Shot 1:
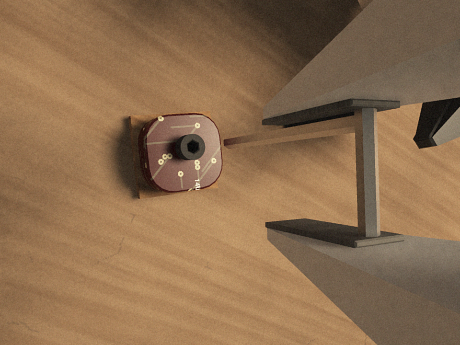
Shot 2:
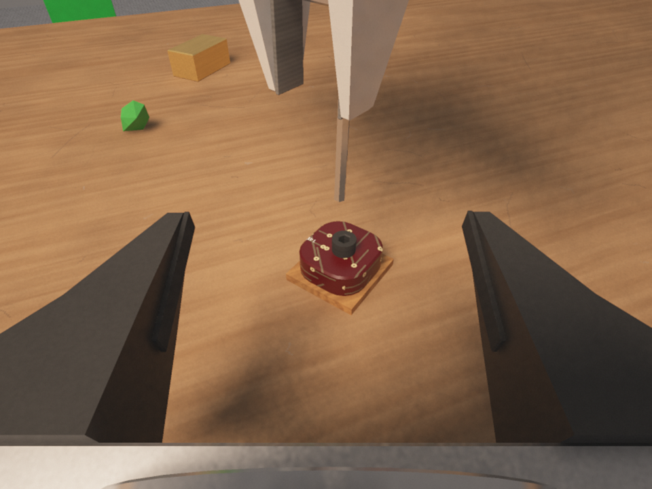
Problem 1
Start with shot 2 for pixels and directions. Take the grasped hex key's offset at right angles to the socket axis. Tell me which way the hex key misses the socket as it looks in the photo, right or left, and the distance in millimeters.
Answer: Left, 1.9 millimeters

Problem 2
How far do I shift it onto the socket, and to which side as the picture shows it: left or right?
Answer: 1.9 mm to the right

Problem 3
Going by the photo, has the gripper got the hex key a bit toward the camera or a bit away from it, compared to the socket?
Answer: A bit toward the camera, 2.9 mm.

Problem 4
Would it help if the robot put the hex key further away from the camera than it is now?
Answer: Yes

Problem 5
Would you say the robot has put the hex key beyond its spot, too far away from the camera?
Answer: No
